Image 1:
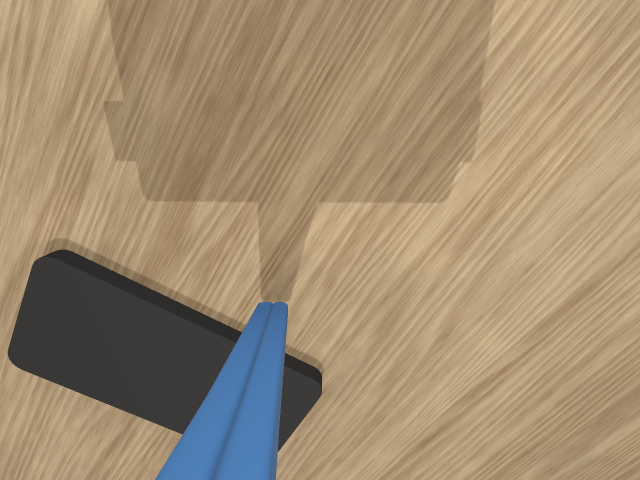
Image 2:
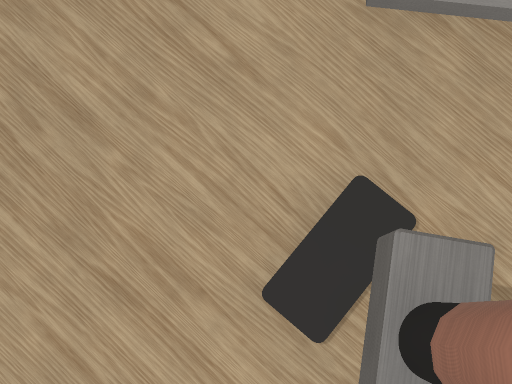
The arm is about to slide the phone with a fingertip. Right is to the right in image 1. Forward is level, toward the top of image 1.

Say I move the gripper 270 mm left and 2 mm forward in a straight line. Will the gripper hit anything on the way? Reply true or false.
true
